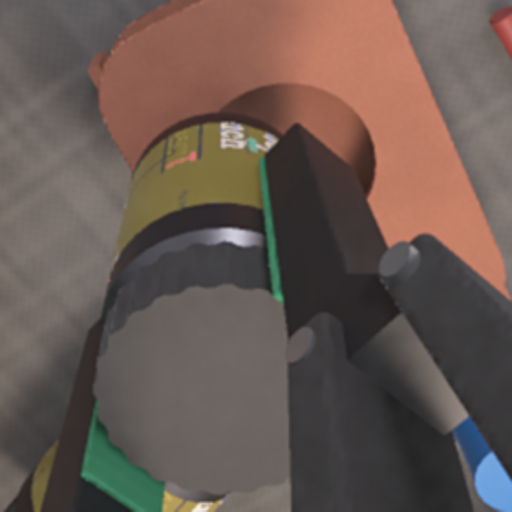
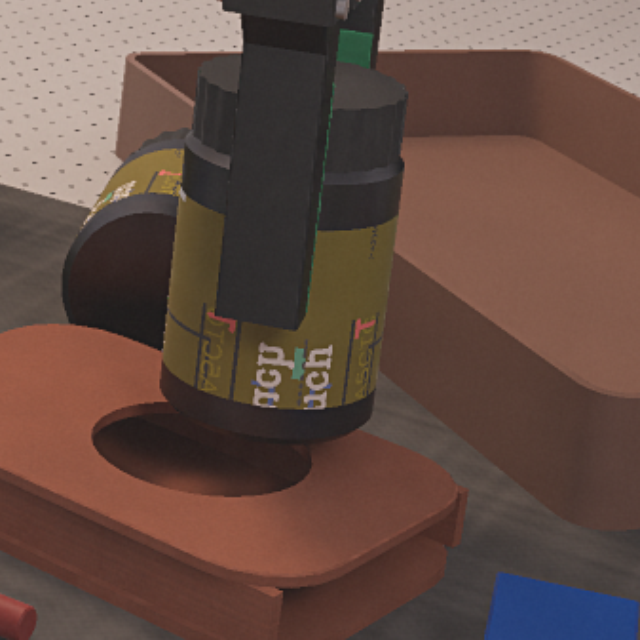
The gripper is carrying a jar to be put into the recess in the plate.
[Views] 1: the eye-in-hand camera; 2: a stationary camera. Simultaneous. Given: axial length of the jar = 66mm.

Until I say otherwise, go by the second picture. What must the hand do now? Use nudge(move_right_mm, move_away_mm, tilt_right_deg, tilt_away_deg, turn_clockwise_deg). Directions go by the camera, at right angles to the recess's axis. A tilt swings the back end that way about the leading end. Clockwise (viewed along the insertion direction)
nudge(-11.0, -11.0, 1, -1, 0)

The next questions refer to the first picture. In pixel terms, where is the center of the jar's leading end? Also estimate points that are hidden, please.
(221, 192)

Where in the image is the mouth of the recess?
(285, 168)

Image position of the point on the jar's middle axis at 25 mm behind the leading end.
(221, 250)

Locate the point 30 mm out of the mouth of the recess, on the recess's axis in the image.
(296, 231)

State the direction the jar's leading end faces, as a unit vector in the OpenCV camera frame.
[0.02, -0.33, 0.94]

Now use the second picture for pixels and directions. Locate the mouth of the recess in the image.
(201, 447)

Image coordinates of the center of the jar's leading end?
(264, 404)

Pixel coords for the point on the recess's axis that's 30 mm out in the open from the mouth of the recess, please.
(219, 301)

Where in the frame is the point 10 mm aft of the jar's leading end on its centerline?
(270, 357)

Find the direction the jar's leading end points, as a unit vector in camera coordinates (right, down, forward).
[-0.08, 0.96, 0.26]

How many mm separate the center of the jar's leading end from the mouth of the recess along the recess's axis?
6.0 mm

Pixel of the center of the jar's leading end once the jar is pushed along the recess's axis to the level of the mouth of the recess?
(260, 433)

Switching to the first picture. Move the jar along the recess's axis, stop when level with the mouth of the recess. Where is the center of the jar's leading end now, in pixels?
(221, 181)

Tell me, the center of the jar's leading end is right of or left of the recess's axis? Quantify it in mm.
15.5 mm left

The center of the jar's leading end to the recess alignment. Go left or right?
Right

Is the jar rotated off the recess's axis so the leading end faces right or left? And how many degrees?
0.3° left

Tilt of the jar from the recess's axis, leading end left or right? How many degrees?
0.3° left
